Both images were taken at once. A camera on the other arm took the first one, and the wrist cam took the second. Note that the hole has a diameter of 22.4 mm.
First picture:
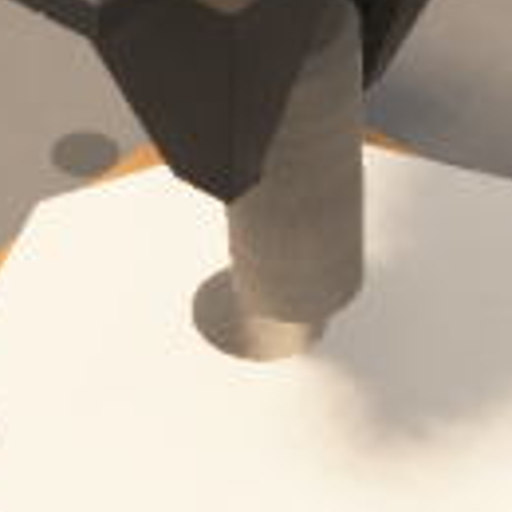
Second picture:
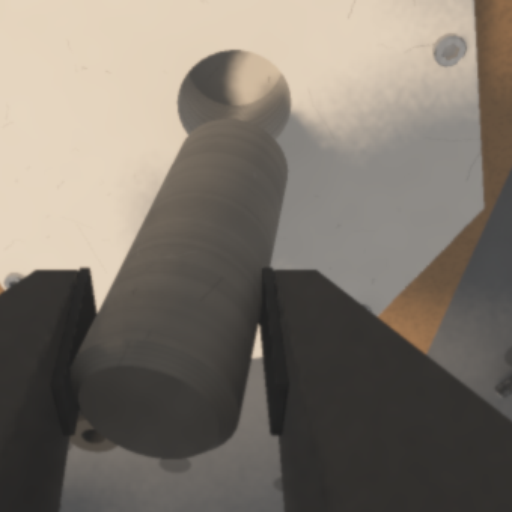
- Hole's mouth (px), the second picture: (234, 106)
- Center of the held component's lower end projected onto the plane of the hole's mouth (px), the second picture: (234, 136)
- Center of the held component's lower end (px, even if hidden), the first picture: (298, 277)
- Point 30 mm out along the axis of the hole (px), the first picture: (268, 172)
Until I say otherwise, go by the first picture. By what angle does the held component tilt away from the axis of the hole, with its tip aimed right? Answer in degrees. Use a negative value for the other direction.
5
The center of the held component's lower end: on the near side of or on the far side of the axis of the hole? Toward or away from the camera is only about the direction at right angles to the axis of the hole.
Near side
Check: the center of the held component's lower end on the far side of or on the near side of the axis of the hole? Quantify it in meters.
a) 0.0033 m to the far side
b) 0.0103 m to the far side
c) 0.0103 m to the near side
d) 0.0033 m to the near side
d
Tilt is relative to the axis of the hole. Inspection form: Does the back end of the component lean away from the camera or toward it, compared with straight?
The back end leans 8° toward the camera.
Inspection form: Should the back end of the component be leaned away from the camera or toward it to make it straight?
The back end should be leaned 8° away from the camera.
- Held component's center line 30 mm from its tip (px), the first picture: (291, 151)
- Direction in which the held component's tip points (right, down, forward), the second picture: [0.21, -0.61, 0.77]
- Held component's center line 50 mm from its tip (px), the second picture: (165, 364)
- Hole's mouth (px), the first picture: (260, 310)
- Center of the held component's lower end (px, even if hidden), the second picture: (233, 165)
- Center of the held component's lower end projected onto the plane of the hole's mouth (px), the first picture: (294, 328)
